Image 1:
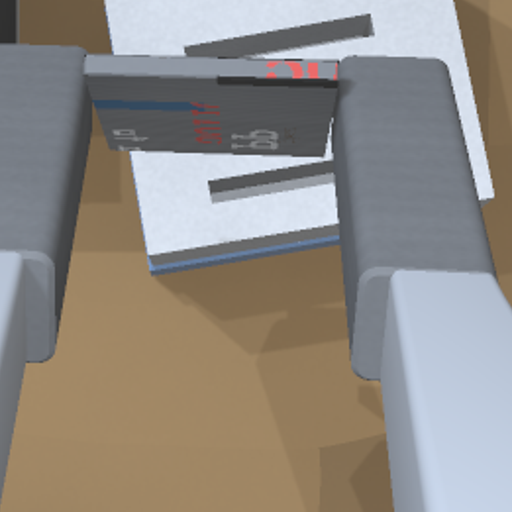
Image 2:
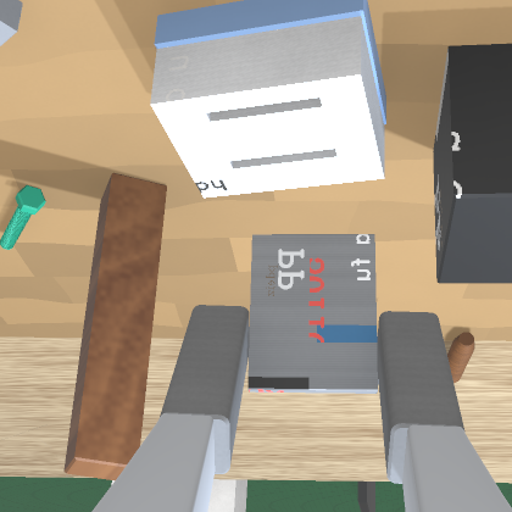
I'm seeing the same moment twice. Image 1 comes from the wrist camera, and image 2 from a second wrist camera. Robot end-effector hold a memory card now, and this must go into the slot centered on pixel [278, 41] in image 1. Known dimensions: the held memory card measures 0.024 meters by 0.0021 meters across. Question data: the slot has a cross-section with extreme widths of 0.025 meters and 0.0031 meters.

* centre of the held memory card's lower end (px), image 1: (216, 145)
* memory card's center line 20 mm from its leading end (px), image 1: (212, 99)
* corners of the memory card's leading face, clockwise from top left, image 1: (111, 132), (324, 139), (324, 157), (110, 150)
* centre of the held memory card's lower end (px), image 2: (313, 236)
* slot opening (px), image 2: (282, 159)
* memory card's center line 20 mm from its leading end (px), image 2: (312, 331)
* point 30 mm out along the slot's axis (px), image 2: (277, 273)
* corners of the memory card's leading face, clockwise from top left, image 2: (252, 233), (374, 233), (374, 238), (252, 238)
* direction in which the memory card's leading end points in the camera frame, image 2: [0.04, -0.95, 0.32]
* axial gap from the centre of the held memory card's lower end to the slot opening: 3.2 cm
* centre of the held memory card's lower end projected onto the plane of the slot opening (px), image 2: (317, 105)
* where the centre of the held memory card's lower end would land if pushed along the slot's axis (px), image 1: (216, 184)
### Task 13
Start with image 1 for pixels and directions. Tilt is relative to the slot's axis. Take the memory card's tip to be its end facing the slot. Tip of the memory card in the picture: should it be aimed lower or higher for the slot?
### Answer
higher
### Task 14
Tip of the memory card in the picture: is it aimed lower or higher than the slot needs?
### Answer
lower
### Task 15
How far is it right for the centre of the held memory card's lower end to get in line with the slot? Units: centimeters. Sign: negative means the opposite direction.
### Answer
+0.9
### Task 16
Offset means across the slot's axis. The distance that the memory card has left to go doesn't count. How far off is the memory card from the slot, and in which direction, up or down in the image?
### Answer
19 mm down
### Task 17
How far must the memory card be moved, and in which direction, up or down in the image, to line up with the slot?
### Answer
19 mm up
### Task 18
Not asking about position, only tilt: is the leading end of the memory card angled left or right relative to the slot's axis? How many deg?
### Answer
1° right
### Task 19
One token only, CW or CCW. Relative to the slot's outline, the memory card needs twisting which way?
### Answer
CCW
